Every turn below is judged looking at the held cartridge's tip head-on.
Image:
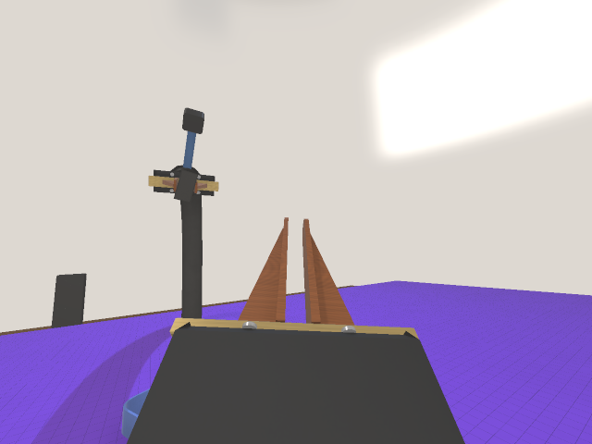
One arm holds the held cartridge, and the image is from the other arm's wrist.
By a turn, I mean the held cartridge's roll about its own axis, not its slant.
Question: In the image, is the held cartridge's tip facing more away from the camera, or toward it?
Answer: toward

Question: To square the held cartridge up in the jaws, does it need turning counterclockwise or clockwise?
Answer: counterclockwise

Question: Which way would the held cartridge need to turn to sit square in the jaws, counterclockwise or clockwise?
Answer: counterclockwise
